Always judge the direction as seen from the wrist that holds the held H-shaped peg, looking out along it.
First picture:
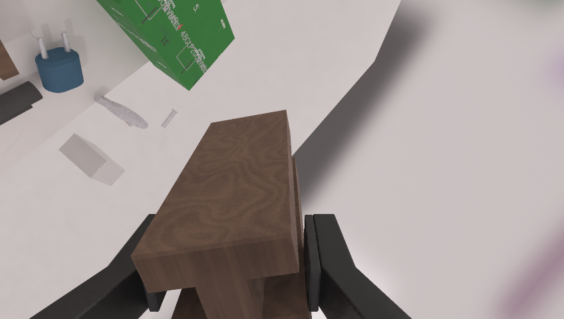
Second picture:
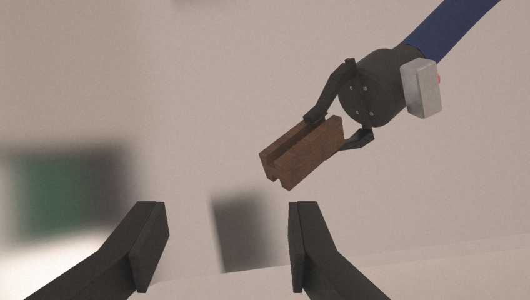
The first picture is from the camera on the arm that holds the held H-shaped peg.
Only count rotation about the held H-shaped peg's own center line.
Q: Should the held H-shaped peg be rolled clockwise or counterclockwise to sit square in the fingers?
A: clockwise
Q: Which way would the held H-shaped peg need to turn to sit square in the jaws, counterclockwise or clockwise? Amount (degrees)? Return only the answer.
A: 10° clockwise
